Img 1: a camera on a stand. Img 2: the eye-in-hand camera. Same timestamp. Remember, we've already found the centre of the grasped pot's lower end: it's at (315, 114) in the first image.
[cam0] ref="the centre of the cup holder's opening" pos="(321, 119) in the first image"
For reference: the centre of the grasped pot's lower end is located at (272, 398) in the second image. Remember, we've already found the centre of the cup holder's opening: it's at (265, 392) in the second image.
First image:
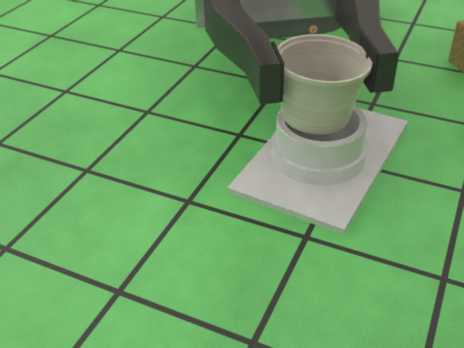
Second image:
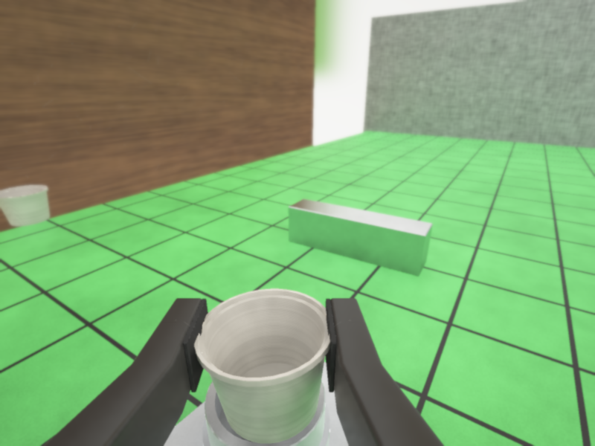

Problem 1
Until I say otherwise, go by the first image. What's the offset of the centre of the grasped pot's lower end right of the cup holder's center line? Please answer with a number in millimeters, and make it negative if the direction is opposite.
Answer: -3.2
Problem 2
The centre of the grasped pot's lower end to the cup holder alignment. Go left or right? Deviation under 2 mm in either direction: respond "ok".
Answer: right
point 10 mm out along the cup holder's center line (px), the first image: (323, 100)
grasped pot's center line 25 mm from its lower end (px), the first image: (322, 66)
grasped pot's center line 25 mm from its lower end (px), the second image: (266, 338)
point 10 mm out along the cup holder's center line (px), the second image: (264, 371)
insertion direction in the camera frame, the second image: [0.00, 0.92, 0.39]
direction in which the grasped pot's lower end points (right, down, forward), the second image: [0.05, 0.93, 0.36]
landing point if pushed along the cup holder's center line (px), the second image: (272, 400)
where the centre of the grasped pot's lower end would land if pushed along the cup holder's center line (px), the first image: (314, 116)
